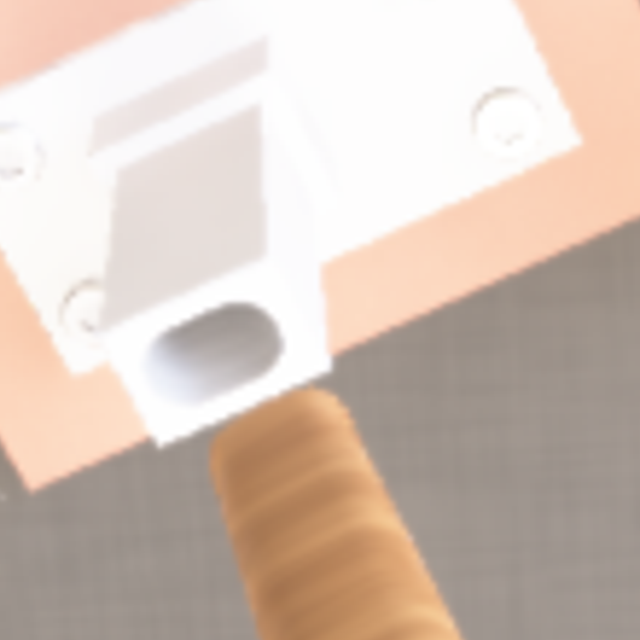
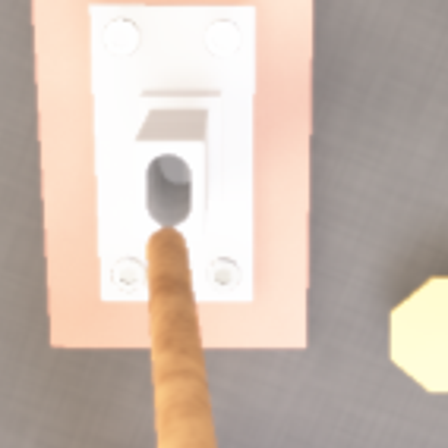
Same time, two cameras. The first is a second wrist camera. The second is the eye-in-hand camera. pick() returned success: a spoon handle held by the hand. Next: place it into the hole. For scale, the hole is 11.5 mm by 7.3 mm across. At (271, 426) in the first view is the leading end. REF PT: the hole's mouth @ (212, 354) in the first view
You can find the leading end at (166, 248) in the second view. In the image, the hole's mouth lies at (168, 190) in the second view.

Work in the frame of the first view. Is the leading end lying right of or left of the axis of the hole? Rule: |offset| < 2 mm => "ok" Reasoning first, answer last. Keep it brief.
Leading end at (271, 426), hole at (212, 354)
Gap along the axis ≈ 16.7 mm
Pushed straight in, it lands at (267, 323)
Its miss has a component of 54.6 px right
Scale that way ≈ 13.07 px/mm
Offset = 54.6 / 13.07 = 4.2 mm
So: right
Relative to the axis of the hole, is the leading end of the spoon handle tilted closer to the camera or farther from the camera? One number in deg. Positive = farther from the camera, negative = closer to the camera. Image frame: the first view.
9
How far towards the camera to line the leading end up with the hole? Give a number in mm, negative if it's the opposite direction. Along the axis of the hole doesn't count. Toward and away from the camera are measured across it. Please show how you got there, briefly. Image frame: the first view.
Leading end at (271, 426), hole at (212, 354)
Gap along the axis ≈ 16.7 mm
Pushed straight in, it lands at (267, 323)
Its miss has a component of 30.3 px closer to the camera
Scale that way ≈ 11.94 px/mm
Offset = 30.3 / 11.94 = 2.5 mm
So: -2.5
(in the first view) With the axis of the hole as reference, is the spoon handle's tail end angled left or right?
right
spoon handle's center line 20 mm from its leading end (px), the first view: (312, 528)
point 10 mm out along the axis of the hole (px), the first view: (212, 415)
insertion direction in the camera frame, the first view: [0.00, -0.29, 0.96]
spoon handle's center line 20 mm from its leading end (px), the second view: (172, 312)
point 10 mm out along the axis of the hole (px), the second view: (164, 204)
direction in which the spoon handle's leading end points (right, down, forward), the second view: [-0.12, -0.50, 0.86]
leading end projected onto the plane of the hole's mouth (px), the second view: (172, 222)
